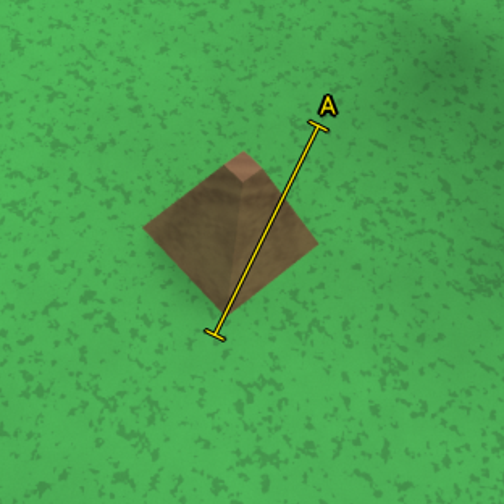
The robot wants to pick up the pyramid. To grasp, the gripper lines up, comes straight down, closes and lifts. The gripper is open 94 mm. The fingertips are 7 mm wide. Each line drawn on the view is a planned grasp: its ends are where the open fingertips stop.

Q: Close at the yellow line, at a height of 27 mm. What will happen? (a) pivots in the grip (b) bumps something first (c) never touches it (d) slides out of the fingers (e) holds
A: d
